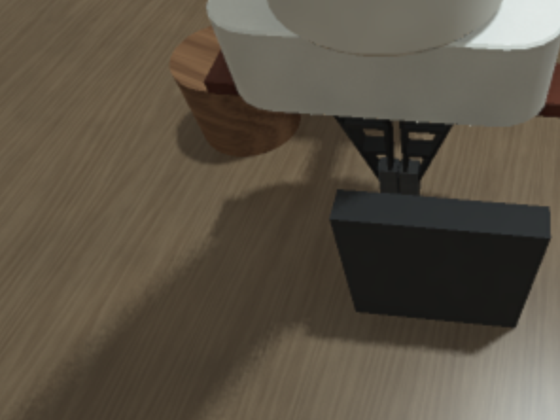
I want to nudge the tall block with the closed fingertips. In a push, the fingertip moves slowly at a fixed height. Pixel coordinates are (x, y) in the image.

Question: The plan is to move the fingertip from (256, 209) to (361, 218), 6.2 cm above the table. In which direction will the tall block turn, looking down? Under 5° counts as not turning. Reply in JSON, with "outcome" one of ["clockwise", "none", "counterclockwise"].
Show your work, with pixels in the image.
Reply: In the image, it goes mostly right.
The center of mass is at (437, 267). Projected to the push's height, it's at (439, 224).
The push's line passes through the center of mass.
Pushing right, through the center of mass, slides it with almost no turn.
Answer: {"outcome": "none"}
